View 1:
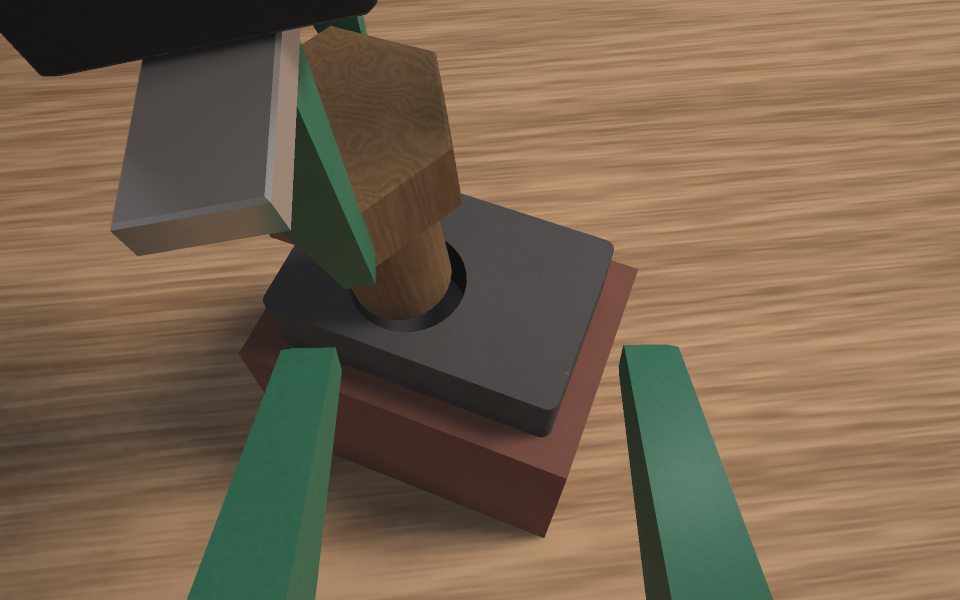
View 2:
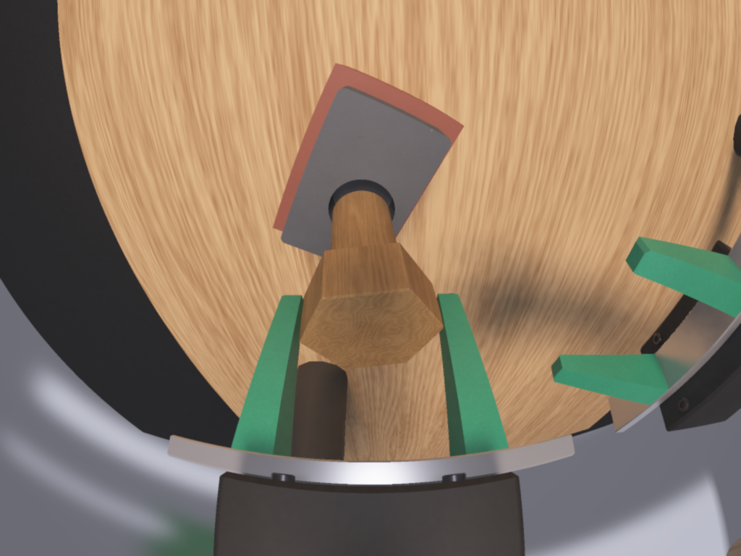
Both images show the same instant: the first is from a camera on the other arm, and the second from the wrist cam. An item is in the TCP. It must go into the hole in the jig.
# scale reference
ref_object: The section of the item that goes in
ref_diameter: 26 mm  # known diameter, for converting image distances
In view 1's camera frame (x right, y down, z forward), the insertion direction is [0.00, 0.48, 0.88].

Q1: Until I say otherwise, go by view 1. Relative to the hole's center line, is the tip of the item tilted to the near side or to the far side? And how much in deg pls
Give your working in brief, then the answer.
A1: If it were straight, the item would be seen about 31° from end-on
It's seen about 28° from end-on
Its rear end leans 31 - 28 = 3° to the near side, so its tip points to the far side
=> Far side, 3 degrees
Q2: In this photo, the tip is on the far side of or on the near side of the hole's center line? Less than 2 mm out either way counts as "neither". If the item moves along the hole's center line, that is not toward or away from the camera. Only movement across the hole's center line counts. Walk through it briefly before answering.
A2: View 1: tip at [401, 273], hole at [407, 279]
View 2: tip at [360, 215], hole at [361, 210]
Let g be the gap along the axis, d the offset away from view 1's camera, and s the offset to the right in view 1
s ≈ -1.4 mm
In view 1 it looks 1.7 mm out along the axis: 0.51 g + 0.86 d + 0.01 s = 1.7
In view 2 it looks -0.1 mm across the axis (right is positive): -0.98 d - 0.19 s = -0.1
Solving: g = 2.7 mm, d = 0.4 mm
=> neither
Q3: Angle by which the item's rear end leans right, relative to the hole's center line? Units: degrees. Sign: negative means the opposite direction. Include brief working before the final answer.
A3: Tip at [401, 273]
50 mm back along its center line: [357, 162]
If it were straight, that would be at [379, 145]
The difference has a component of 25.0 px left
At about 5.06 px/mm, that's 25.0 / 5.06 = 4.9 mm
Its rear end leans asin(4.9 / 50) = 6° that way, so its tip points right
=> -6
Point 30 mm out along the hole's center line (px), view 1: [397, 212]
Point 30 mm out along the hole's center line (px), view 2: [359, 246]
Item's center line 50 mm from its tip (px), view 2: [368, 299]
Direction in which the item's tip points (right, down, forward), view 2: [-0.07, -0.70, 0.71]
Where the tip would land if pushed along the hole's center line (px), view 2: [361, 213]
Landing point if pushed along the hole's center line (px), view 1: [402, 279]
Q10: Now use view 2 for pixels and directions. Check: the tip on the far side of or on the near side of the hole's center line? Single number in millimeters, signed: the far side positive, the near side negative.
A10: 1.5
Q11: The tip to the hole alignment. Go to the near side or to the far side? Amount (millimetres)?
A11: Near side, 1.5 mm
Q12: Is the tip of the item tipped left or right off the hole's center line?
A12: Left
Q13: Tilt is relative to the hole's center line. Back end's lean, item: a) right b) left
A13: a
